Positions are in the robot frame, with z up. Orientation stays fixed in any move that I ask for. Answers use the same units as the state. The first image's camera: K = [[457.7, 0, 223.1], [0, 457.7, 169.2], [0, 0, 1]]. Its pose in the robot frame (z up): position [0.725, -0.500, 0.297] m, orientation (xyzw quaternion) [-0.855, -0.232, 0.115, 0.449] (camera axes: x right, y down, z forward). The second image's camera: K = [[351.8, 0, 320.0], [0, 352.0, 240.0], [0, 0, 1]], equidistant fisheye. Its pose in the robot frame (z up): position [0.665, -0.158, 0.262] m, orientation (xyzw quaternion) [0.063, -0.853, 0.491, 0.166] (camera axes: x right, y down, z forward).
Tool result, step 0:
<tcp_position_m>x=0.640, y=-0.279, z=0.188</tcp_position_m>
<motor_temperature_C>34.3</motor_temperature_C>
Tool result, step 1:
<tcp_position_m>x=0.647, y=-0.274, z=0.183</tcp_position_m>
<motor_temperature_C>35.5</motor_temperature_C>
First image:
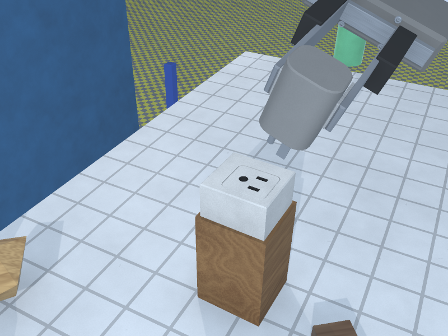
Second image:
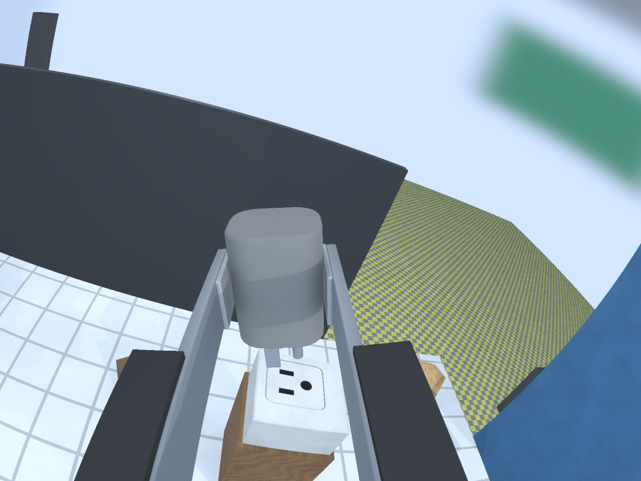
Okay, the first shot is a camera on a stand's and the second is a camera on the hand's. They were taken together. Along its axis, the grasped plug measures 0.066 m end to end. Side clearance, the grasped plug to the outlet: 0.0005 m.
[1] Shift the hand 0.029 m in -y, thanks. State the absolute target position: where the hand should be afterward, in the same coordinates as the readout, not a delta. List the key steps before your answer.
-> Now at x=0.647, y=-0.274, z=0.183
Move by x=0.000, y=-0.029, z=0.000
x: 0.647 + 0.000 = 0.647
y: -0.274 - 0.029 = -0.303
z: 0.183 + 0.000 = 0.183
Final answer: x=0.647, y=-0.303, z=0.183
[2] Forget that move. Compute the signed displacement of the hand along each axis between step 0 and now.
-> x=0.007, y=0.005, z=-0.005
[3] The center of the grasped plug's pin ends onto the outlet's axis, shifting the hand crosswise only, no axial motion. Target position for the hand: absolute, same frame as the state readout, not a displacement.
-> x=0.633, y=-0.281, z=0.183
